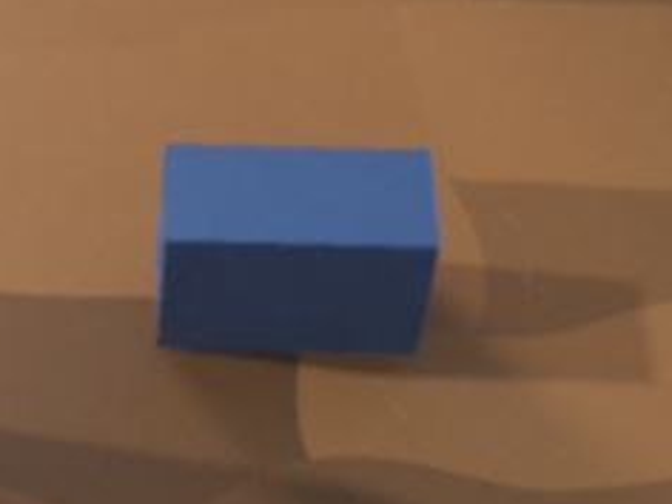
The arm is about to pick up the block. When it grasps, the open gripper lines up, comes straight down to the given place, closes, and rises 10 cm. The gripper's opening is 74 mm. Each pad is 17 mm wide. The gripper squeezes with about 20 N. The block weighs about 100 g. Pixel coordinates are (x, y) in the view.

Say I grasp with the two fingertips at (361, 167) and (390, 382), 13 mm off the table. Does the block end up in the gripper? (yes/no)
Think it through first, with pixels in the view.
Way in: clear.
The fingers overlap it by 35 mm from their tips.
Width at the pads: 32 mm
Once gripped, the pads press on it head-on.
Weight: about 100 g
Center of mass: (291, 249), 24 mm horizontally from the middle of where it's gripped
The pads can hold that.
Answer: yes
